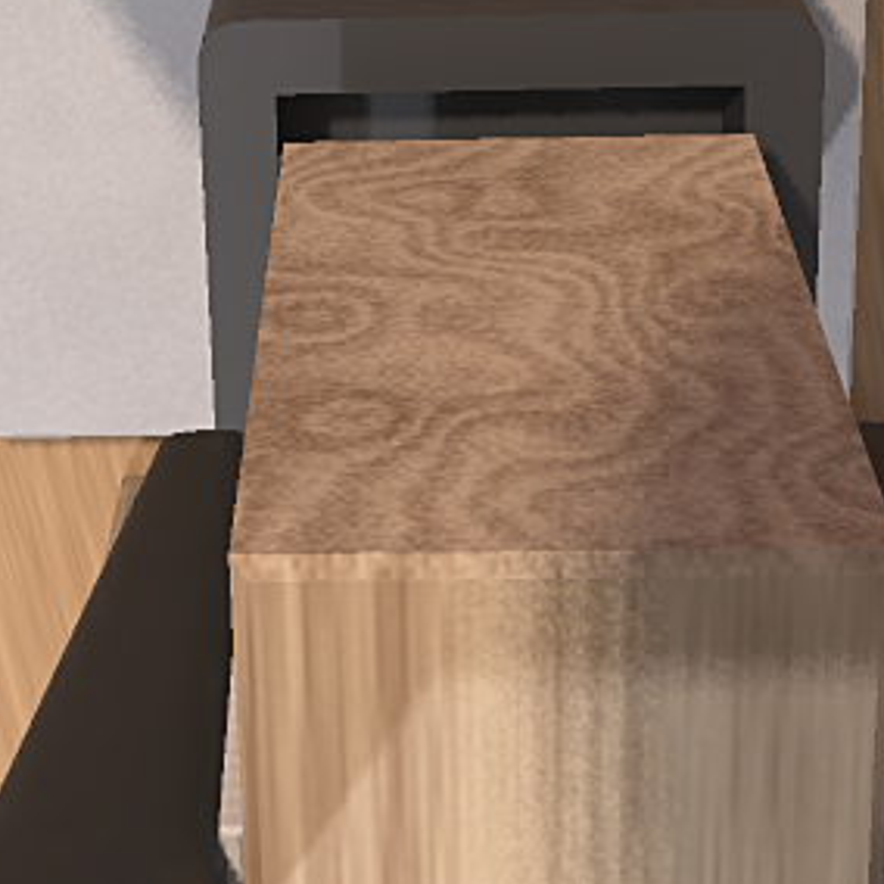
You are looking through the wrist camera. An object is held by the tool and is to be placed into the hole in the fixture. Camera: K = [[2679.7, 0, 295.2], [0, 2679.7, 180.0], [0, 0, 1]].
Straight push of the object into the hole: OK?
Yes. It's lined up and straight, so push it straight in.
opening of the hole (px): (511, 306)
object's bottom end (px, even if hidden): (518, 347)
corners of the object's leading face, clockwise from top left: (298, 151), (737, 142), (727, 533), (313, 538)
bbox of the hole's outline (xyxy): [275, 84, 746, 513]
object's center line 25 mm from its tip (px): (534, 518)
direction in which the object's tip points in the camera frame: [0.04, -0.35, 0.94]
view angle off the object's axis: 24°
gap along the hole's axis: 7.1 mm
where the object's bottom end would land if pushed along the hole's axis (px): (514, 306)
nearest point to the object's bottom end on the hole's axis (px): (515, 346)
